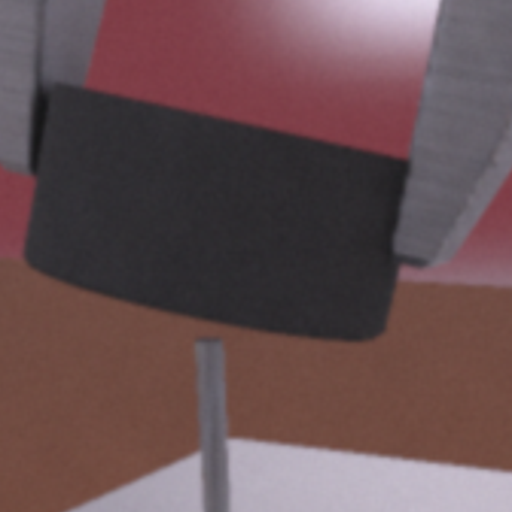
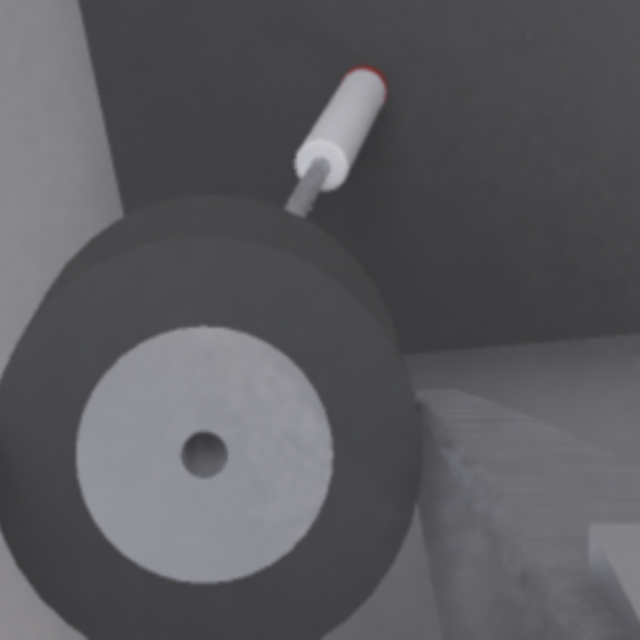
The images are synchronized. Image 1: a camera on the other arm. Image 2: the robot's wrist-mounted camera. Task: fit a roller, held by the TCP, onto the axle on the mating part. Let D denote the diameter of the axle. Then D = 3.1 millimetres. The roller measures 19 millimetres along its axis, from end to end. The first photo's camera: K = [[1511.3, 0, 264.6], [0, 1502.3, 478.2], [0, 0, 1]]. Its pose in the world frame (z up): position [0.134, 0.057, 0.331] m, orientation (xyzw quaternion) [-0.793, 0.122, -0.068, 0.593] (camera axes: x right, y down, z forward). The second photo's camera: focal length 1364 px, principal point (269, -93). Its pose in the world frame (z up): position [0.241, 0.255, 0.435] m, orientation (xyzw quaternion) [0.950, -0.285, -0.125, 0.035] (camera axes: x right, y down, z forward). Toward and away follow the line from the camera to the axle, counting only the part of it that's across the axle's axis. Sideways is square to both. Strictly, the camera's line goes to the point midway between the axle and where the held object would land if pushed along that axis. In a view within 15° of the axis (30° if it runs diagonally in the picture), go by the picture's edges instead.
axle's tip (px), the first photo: (208, 340)
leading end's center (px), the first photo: (204, 298)
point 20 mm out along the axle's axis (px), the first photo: (199, 159)
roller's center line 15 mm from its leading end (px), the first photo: (232, 162)
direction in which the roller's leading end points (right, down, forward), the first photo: [-0.21, 0.95, 0.22]
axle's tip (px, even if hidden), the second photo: (221, 343)
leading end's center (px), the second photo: (213, 382)
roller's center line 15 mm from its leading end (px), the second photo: (206, 436)
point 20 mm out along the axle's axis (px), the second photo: (168, 436)
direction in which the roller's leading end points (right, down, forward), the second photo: [0.00, 0.00, 1.00]
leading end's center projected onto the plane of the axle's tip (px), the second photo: (224, 360)
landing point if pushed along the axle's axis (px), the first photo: (206, 343)

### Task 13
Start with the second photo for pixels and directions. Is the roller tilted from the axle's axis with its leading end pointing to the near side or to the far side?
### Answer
far side

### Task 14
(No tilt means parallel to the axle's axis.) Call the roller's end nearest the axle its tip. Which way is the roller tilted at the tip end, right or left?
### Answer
Left

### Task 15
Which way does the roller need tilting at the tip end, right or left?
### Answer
Right

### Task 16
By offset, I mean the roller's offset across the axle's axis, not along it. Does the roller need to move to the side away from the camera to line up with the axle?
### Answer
No

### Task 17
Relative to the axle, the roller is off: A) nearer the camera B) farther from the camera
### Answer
B

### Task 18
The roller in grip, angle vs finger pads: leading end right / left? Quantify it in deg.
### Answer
0°

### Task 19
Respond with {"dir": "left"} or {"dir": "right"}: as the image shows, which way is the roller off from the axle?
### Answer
{"dir": "right"}

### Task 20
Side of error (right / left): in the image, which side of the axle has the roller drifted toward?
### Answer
Right
